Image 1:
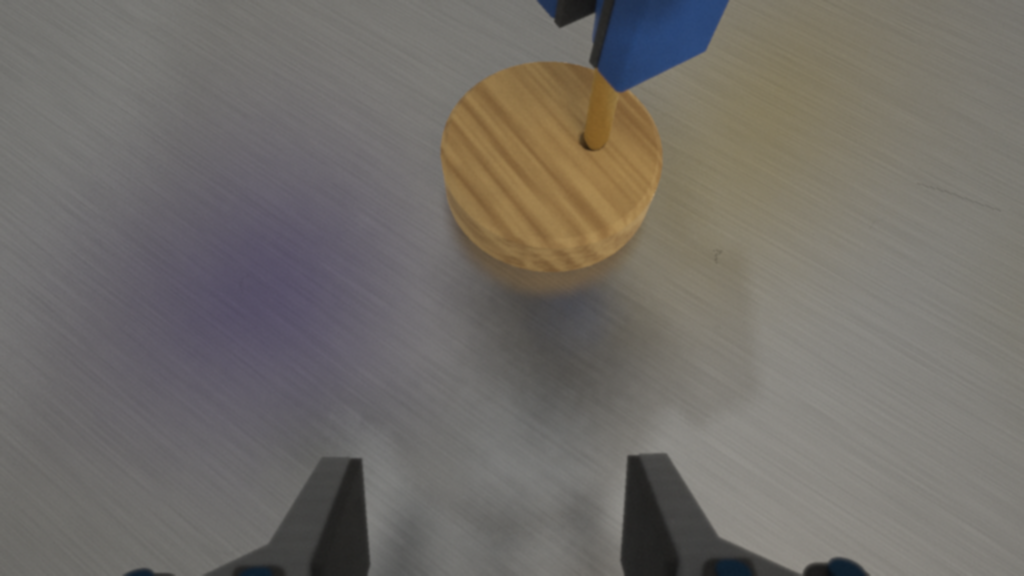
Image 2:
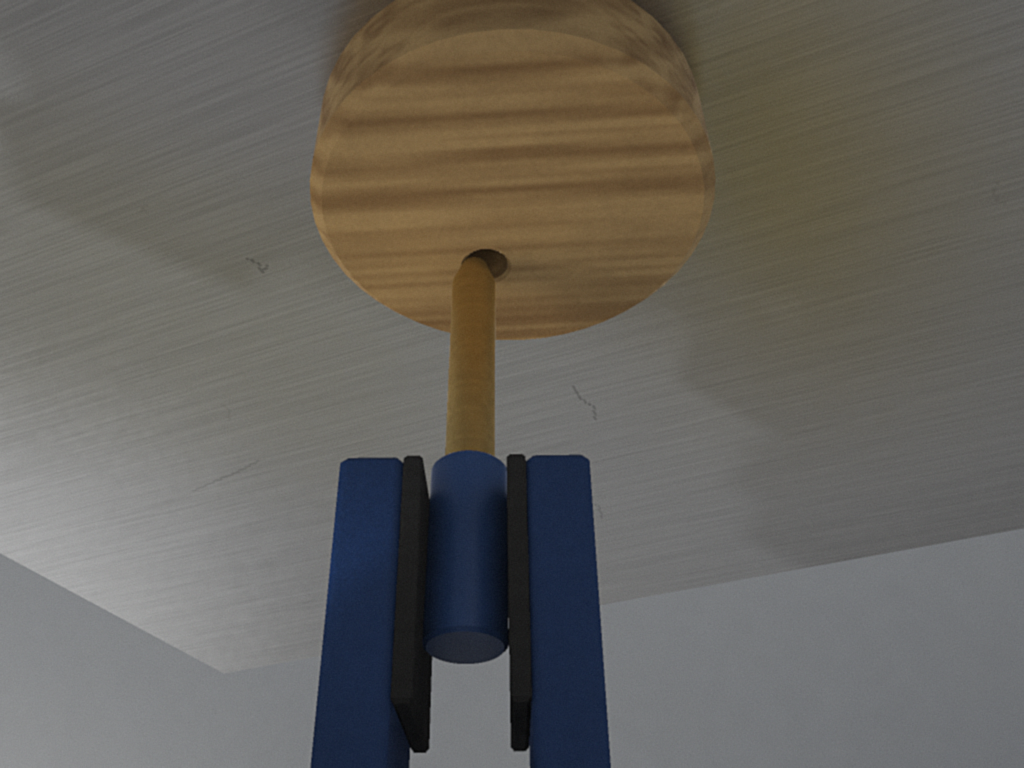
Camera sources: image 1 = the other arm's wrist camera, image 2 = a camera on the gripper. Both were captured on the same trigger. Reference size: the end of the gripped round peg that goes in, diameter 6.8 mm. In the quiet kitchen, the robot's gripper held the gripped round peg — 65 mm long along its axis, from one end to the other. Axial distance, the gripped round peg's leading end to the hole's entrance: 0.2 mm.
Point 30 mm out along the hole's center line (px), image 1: (608, 61)
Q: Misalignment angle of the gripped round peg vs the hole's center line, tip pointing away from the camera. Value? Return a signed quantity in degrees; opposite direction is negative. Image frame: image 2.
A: +2
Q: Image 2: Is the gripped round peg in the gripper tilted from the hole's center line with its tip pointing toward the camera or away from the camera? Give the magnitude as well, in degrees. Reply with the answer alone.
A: Away, 2°
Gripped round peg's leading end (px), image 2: (474, 266)
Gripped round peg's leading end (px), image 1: (594, 144)
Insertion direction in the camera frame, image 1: [-0.02, 0.38, 0.92]
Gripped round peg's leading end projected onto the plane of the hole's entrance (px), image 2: (474, 265)
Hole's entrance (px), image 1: (592, 139)
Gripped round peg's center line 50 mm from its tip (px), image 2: (467, 538)
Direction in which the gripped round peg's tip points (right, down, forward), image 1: [0.01, 0.36, 0.93]
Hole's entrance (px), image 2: (486, 266)
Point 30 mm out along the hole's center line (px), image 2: (486, 418)
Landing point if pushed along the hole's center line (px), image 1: (594, 144)
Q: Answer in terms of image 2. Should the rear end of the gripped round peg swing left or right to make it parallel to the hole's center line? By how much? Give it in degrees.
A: Right, 1°
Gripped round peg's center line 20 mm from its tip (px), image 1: (603, 97)
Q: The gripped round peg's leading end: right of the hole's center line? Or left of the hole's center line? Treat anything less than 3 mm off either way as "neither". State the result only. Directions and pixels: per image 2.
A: neither
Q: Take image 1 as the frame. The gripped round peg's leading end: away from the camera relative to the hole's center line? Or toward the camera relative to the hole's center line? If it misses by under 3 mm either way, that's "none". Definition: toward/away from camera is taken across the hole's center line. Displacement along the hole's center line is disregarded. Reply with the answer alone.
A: none
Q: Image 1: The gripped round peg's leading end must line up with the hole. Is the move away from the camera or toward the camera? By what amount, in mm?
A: Away, 1.6 mm
